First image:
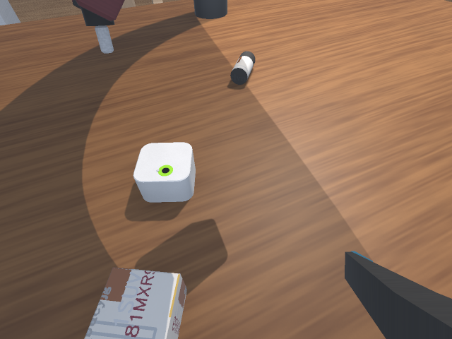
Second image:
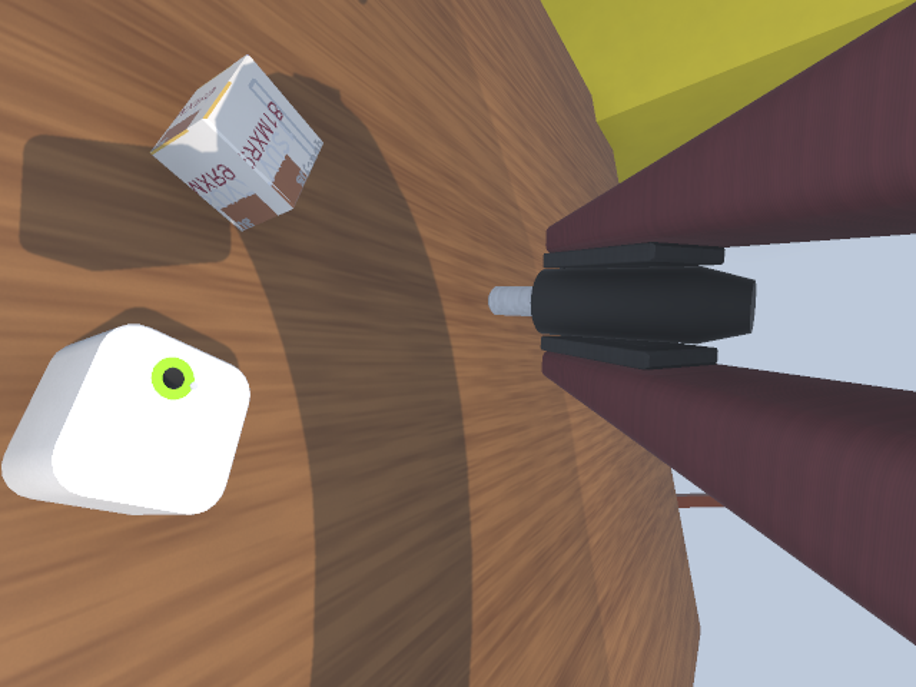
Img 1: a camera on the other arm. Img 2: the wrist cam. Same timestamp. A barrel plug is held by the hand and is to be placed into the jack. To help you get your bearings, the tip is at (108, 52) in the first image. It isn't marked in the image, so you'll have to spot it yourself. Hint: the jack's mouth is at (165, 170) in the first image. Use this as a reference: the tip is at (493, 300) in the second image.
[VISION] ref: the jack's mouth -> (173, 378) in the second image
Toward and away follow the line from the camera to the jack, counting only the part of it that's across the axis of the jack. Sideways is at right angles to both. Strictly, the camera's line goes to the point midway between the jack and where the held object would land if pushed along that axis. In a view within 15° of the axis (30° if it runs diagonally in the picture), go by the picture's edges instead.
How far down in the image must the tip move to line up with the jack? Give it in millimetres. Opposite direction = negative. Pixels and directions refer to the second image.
0.0

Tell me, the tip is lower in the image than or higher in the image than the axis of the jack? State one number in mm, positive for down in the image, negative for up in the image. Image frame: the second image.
0.0

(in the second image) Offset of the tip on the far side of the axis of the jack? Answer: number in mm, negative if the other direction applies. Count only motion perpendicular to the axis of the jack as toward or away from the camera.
9.8

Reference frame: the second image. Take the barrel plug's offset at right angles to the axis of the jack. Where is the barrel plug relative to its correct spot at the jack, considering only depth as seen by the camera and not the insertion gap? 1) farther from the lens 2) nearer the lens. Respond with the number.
1

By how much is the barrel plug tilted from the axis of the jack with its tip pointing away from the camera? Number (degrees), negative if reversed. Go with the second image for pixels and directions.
8.3

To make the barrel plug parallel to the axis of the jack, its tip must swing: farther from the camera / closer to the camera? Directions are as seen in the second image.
closer

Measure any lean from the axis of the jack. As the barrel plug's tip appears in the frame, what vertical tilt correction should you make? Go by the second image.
Tip tilted down

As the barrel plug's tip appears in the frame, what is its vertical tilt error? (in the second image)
Tip tilted up

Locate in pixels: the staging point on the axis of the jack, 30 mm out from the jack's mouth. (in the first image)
(156, 140)

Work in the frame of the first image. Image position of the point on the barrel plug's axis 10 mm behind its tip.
(101, 27)

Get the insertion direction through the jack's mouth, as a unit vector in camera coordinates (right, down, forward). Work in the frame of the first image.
[0.01, 0.66, 0.75]

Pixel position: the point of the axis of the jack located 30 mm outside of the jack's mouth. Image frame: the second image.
(247, 360)

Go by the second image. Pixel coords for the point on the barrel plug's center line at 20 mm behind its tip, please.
(594, 302)

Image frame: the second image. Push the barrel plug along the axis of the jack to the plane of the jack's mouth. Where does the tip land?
(206, 370)

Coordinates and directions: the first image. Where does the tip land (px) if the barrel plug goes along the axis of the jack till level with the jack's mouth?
(153, 176)

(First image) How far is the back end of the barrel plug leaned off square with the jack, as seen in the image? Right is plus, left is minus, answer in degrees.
5.0°
